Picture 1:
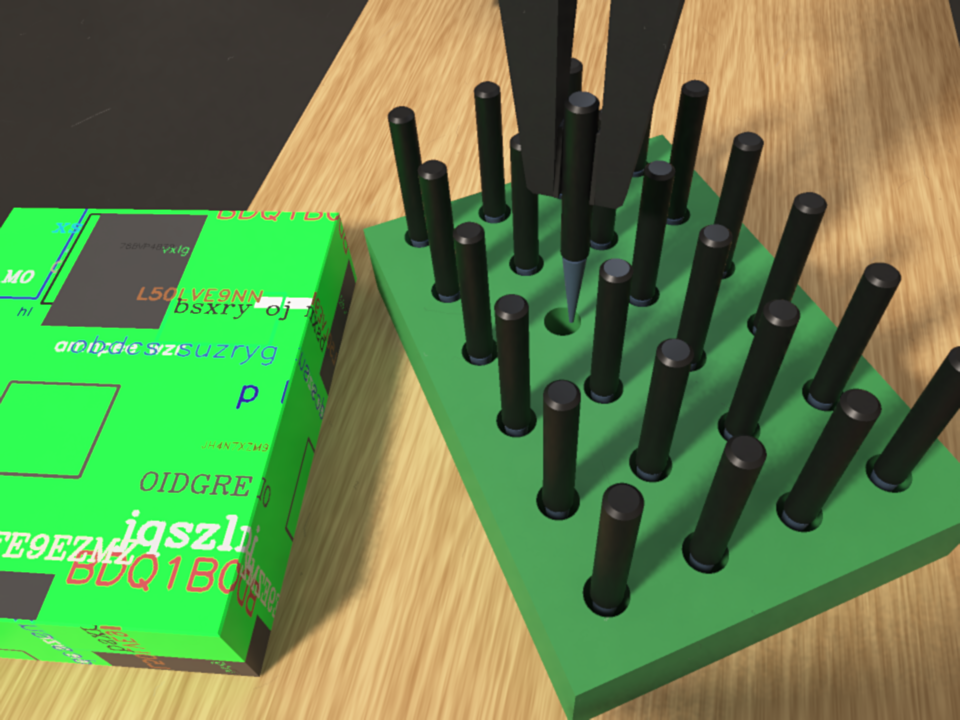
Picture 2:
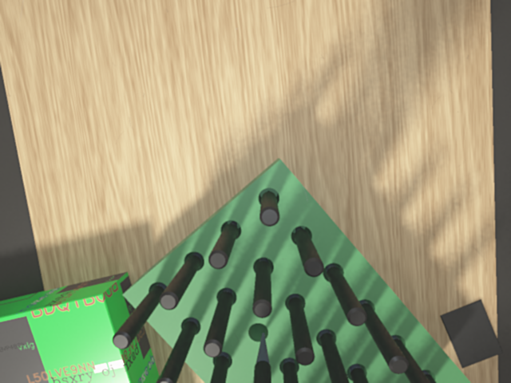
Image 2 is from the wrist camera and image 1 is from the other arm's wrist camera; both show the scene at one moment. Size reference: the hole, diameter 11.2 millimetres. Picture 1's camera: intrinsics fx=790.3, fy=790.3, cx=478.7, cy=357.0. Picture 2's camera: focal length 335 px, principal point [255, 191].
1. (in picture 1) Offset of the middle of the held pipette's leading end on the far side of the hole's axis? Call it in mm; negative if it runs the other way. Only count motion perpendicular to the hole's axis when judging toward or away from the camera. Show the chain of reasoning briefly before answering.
Picture 1: tip at [571, 321], hole at [562, 321]
Picture 2: tip at [263, 333], hole at [258, 332]
Let g be the gap along the axis, d the offset away from picture 1's camera, and s the offset to the right in picture 1
s ≈ 2.7 mm
In picture 1 it looks 0.2 mm out along the axis: 0.64 g + 0.77 d - 0.01 s = 0.2
In picture 2 it looks 0.5 mm out along the axis: 0.5 g - 0.83 d - 0.24 s = 0.5
Solving: g = 1.2 mm, d = -0.7 mm
So: -0.7
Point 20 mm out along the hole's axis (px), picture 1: [564, 275]
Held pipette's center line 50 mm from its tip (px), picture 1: [577, 191]
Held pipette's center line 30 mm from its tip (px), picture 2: [262, 369]
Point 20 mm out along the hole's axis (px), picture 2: [257, 354]
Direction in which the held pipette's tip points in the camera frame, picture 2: [0.03, -0.13, 0.99]
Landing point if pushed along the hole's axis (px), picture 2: [263, 332]
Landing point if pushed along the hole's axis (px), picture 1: [571, 323]

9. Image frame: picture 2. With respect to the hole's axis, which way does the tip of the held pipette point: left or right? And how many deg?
0°

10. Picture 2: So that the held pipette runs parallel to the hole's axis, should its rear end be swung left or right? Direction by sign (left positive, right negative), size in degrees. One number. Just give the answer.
0
